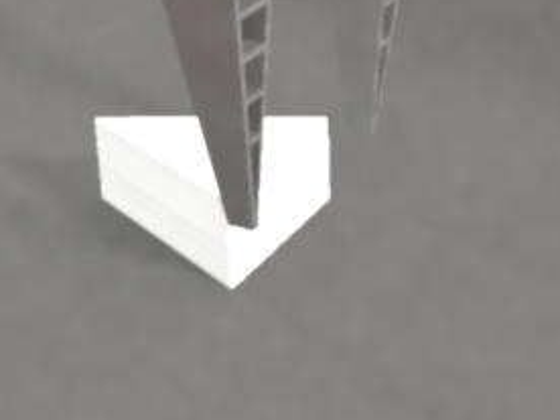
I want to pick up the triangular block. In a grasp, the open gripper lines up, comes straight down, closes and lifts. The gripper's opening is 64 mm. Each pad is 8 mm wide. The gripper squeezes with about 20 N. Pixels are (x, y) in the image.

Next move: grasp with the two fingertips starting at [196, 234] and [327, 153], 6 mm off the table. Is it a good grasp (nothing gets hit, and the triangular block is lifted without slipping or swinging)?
No
